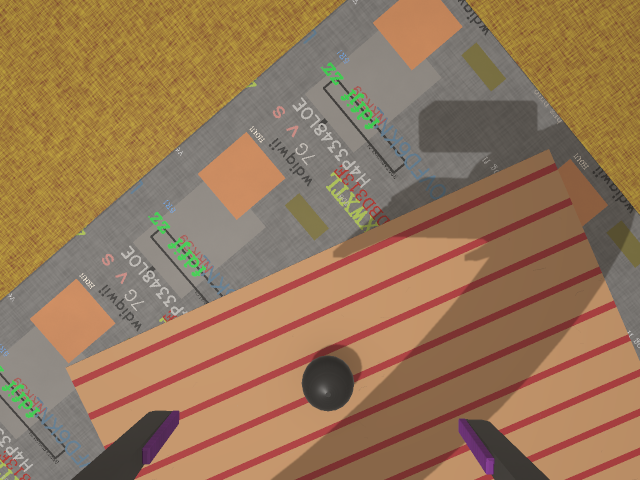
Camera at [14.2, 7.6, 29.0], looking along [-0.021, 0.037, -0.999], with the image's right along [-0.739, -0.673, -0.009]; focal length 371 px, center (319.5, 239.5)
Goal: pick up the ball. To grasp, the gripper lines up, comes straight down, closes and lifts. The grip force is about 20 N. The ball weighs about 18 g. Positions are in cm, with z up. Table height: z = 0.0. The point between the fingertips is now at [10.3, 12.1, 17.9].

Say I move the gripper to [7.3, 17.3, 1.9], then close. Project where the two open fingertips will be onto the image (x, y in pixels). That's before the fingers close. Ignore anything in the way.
[246, 382] and [361, 385]

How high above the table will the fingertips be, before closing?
1.9 cm

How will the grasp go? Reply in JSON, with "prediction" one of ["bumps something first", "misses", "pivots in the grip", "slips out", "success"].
{"prediction": "success"}

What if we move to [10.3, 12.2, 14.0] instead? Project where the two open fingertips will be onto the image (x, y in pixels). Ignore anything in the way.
[214, 369] and [421, 375]

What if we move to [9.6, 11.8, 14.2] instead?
[231, 375] and [441, 381]

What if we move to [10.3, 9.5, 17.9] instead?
[236, 355] and [516, 362]

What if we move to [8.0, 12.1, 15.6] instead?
[249, 425] and [480, 431]

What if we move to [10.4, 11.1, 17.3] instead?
[203, 381] and [468, 389]

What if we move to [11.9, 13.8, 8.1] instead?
[205, 329] and [355, 333]

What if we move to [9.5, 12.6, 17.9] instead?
[187, 443] and [464, 451]
